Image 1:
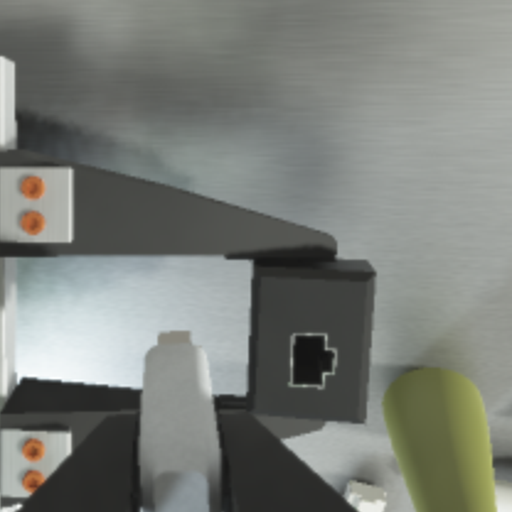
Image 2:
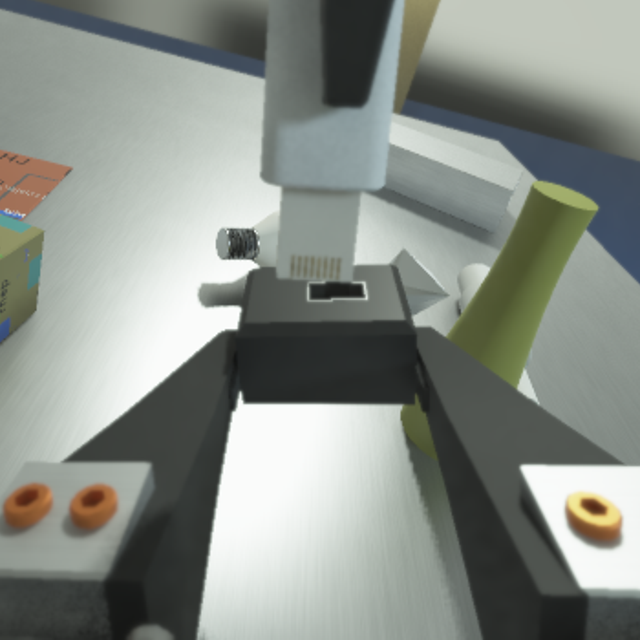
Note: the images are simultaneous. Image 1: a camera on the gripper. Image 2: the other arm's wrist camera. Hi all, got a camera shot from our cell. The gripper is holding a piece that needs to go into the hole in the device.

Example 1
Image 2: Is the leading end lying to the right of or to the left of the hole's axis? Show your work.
Leading end at [312, 273], hole at [336, 291]
Gap along the axis ≈ 20.2 mm
Pushed straight in, it lands at [317, 376]
Its miss has a component of 21.9 px to the left
Scale that way ≈ 5.19 px/mm
Offset = 21.9 / 5.19 = 4.2 mm
=> Left
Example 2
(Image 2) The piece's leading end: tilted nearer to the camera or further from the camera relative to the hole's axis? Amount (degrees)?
Nearer, 8°
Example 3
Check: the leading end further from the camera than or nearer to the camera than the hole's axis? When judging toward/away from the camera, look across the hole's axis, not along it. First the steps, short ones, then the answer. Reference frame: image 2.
Image 2: leading end at [312, 273], hole at [336, 291]
Image 1: leading end at [175, 356], hole at [308, 360]
Let g be the gap along the axis, d the offset away from image 2's camera, and s the offset to the right in image 2
s ≈ -4.2 mm
In image 2 it looks 2.8 mm out along the axis: 0.86 g + 0.52 d + 0.01 s = 2.8
In image 1 it looks -26.5 mm across the axis (right is positive): 0.98 d - 0.2 s = -26.5
Solving: g = 20.2 mm, d = -27.9 mm
=> Nearer
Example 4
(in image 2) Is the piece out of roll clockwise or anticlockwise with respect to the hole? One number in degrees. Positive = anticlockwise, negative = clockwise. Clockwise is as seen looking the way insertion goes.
+3
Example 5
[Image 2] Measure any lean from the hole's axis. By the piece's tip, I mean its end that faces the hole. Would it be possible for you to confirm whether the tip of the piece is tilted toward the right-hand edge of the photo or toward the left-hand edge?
It is tilted toward the left-hand edge.
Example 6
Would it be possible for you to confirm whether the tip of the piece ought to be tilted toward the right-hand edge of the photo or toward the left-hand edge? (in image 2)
It ought to be tilted toward the right-hand edge.
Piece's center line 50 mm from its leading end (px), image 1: [180, 489]
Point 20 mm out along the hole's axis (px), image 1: [312, 387]
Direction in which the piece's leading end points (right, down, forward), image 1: [0.09, -0.27, 0.96]
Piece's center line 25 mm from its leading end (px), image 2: [325, 115]
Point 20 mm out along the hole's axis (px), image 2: [334, 205]
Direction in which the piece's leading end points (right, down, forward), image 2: [-0.05, 0.97, 0.25]
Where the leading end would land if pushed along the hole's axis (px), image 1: [185, 333]
